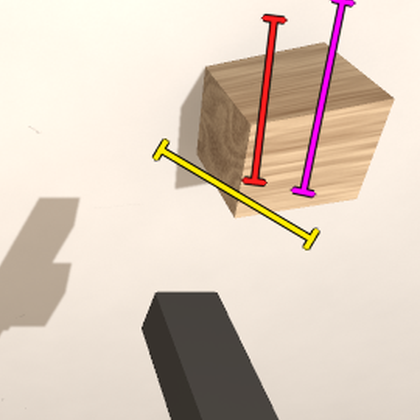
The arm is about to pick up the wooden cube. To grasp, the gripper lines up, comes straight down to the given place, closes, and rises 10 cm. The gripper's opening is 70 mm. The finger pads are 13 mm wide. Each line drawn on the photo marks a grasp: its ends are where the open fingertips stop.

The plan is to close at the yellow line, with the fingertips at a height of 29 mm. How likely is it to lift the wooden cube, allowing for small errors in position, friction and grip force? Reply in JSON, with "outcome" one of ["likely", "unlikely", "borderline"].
{"outcome": "unlikely"}
